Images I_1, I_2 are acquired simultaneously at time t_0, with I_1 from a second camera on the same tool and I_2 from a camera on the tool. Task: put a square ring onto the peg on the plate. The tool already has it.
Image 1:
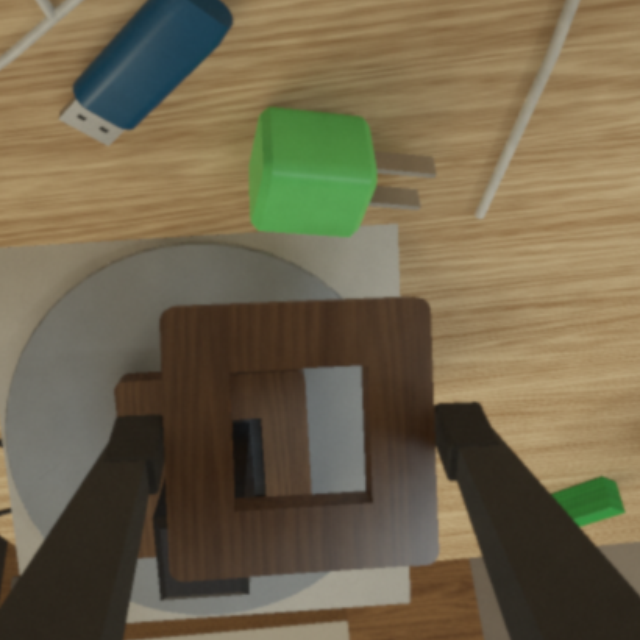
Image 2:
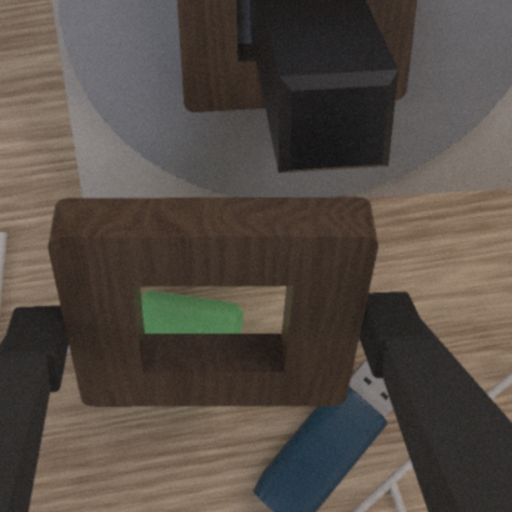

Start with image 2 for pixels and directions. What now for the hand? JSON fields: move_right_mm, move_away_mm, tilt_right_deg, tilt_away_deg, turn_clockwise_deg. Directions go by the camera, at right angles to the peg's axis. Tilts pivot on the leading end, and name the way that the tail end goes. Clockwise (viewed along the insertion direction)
{"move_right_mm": 29.5, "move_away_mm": -30.1, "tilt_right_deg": 5, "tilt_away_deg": -9, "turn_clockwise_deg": -2}
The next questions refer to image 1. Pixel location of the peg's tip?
[200, 561]
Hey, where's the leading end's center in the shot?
[297, 429]
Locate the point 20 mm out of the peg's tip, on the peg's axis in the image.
[192, 610]
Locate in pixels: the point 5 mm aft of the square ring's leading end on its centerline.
[299, 433]
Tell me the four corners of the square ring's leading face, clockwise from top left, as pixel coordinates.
[162, 305], [420, 295], [428, 548], [173, 565]
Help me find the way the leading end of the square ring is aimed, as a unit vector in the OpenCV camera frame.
[-0.08, -0.02, 1.00]
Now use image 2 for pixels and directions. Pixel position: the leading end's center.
[213, 292]
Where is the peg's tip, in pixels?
[338, 129]
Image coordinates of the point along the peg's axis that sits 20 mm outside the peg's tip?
[359, 194]
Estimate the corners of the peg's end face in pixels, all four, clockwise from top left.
[291, 91], [389, 85], [381, 164], [290, 170]
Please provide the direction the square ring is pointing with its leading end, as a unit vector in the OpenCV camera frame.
[0.00, -0.70, 0.71]
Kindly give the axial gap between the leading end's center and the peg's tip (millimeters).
6.2
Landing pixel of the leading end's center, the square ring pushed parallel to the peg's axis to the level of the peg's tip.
[211, 271]
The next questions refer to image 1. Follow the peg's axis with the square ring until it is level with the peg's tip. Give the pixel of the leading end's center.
[297, 419]
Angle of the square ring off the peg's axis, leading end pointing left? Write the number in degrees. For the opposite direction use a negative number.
2.1
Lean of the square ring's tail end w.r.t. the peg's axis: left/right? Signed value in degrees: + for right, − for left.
2.1
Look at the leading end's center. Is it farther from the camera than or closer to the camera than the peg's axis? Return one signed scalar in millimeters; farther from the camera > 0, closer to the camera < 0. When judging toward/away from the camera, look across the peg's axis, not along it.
-36.9
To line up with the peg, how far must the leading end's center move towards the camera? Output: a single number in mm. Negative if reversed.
-36.9
